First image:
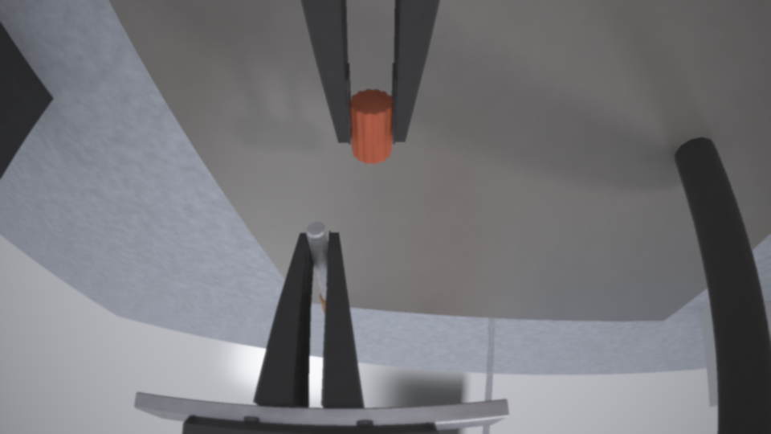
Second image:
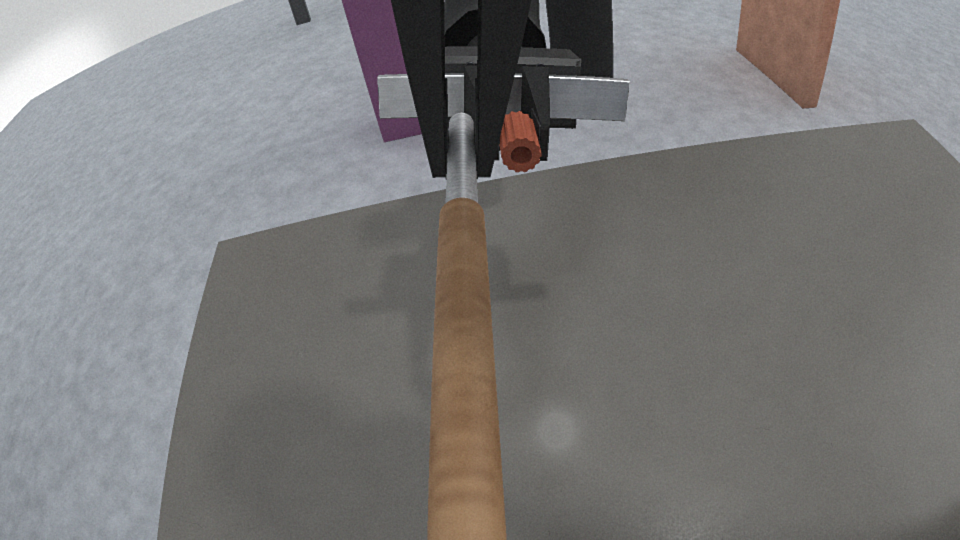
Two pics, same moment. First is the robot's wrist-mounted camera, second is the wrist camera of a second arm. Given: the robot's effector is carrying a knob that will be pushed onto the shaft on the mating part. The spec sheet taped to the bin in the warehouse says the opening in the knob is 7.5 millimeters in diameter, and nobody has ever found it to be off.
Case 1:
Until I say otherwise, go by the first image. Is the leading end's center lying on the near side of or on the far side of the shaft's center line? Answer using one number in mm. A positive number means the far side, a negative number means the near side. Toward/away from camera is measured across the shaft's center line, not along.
+18.1

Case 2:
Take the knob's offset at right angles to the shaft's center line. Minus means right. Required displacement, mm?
22.9 mm

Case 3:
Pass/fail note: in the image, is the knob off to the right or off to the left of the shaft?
Off to the right
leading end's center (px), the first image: [372, 150]
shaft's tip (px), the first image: [315, 228]
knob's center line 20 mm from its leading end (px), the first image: [371, 105]
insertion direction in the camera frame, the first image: [-0.01, 0.64, 0.77]
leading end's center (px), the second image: [521, 155]
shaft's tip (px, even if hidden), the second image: [461, 122]
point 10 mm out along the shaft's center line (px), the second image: [461, 110]
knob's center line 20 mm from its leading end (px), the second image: [516, 129]
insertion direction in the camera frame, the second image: [0.03, 0.64, -0.77]
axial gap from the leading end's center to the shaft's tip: 18.5 mm
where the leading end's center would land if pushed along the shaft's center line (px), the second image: [527, 182]
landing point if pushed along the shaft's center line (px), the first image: [372, 186]
